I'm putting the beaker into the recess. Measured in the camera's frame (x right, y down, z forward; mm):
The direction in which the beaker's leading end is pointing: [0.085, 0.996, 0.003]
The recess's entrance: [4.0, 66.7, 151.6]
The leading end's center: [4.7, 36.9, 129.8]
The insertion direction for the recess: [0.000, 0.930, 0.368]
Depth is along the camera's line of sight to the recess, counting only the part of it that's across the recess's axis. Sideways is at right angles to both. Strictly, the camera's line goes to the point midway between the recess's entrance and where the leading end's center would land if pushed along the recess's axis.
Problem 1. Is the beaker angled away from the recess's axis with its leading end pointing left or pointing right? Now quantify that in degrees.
6 degrees right

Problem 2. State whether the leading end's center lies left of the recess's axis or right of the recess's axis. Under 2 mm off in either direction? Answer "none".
none

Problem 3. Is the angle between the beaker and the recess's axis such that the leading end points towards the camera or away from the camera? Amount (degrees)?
21 degrees towards

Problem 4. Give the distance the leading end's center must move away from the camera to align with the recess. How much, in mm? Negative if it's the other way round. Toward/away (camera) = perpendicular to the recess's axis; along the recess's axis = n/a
+9.3
